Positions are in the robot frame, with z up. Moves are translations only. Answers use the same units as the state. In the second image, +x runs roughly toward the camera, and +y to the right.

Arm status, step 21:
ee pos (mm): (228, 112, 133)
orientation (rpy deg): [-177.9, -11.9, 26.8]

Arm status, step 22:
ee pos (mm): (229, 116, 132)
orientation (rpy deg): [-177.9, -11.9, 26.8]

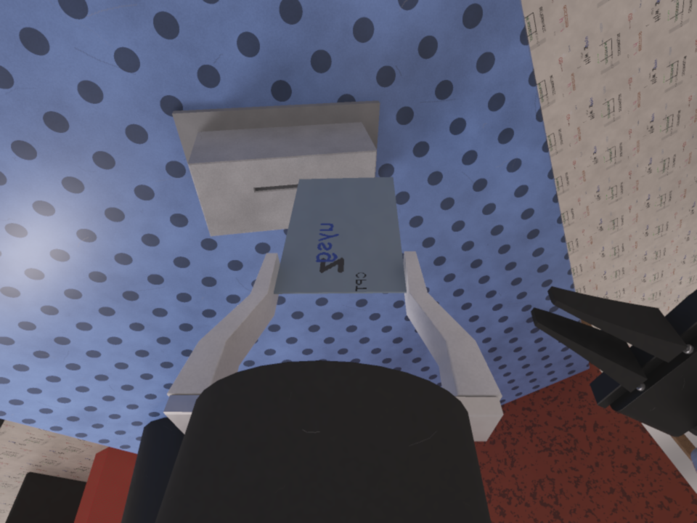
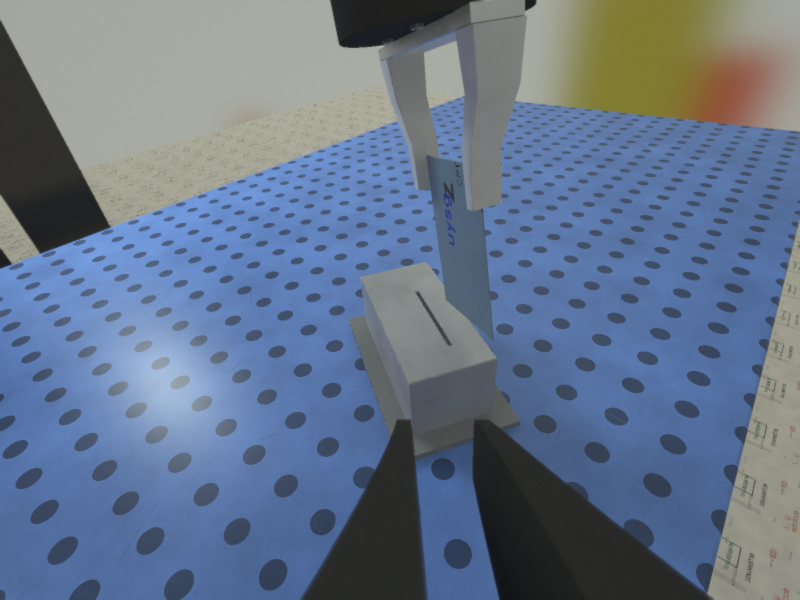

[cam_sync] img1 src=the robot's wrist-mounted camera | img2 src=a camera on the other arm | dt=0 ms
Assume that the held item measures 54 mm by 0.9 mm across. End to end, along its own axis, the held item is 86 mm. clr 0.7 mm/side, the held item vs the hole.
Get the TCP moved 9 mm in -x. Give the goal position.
(220, 116, 132)

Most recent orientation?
[-177.9, -11.9, 26.8]

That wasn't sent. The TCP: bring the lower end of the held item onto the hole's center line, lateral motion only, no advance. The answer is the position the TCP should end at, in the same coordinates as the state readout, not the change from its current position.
(210, 96, 132)
